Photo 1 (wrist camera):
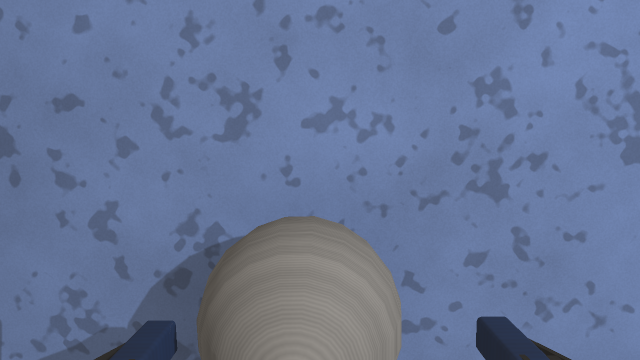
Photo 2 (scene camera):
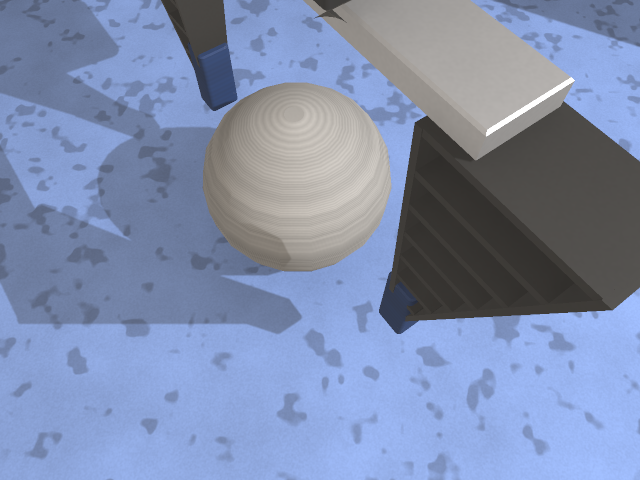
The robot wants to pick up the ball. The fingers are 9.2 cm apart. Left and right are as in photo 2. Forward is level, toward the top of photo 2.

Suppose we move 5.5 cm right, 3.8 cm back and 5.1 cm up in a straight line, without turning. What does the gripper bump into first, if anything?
The ball
